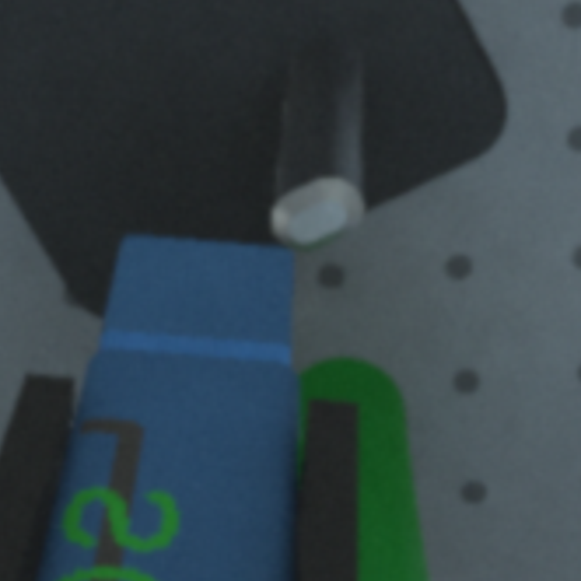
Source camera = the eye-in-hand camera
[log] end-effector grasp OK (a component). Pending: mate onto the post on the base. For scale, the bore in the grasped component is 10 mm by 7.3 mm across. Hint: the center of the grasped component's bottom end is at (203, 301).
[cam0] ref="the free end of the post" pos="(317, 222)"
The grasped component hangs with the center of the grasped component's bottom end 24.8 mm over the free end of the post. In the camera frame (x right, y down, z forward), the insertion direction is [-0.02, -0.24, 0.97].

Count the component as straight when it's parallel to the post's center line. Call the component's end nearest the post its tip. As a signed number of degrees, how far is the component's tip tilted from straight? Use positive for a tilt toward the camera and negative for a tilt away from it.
+3°
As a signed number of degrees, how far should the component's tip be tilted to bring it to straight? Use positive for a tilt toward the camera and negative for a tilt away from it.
-3°
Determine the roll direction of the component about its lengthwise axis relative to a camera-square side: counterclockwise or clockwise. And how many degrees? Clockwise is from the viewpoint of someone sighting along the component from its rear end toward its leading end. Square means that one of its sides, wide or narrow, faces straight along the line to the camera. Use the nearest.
Counterclockwise, 2°
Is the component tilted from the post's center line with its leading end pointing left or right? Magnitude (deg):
Left, 1°
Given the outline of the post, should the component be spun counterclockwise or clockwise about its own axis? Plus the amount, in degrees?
Counterclockwise, 33°
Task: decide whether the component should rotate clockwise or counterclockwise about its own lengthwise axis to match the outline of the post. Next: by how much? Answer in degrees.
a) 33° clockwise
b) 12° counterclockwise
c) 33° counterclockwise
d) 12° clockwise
c
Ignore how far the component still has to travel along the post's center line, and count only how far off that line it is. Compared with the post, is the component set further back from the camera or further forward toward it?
Further forward
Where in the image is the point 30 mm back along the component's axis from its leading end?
(173, 540)
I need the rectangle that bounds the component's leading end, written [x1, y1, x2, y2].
[113, 232, 295, 368]
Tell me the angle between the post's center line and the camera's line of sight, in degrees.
25°
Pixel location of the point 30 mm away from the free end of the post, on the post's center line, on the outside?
(309, 384)
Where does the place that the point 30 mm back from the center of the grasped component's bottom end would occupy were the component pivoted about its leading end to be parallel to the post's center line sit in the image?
(165, 520)
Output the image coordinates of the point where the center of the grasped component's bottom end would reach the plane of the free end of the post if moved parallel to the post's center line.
(225, 178)
